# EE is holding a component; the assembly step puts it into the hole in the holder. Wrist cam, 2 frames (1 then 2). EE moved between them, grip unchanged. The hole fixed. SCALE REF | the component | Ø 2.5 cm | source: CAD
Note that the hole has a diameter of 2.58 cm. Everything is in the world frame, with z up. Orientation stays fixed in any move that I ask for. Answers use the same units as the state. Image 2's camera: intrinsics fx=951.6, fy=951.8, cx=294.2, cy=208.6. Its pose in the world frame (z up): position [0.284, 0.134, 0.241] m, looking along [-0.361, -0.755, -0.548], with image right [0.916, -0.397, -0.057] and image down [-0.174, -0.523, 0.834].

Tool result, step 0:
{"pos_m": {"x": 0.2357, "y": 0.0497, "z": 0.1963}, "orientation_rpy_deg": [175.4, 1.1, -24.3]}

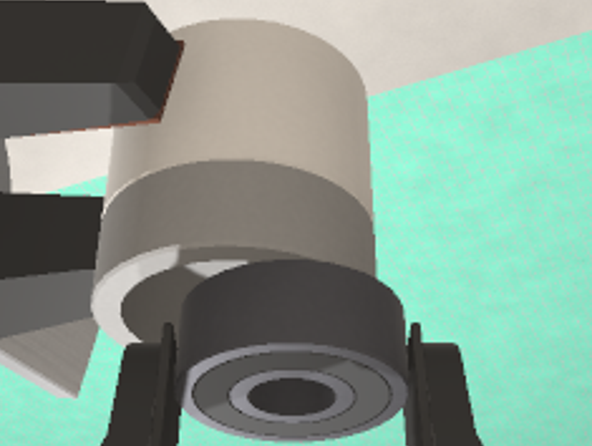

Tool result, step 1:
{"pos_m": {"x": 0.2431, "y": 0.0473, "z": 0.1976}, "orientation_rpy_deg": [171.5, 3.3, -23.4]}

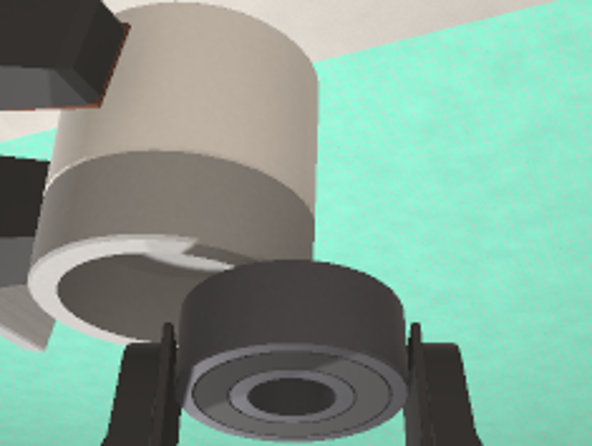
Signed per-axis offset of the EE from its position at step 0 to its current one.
{"x": 0.0074, "y": -0.0024, "z": 0.0013}
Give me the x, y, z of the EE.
{"x": 0.2431, "y": 0.0473, "z": 0.1976}
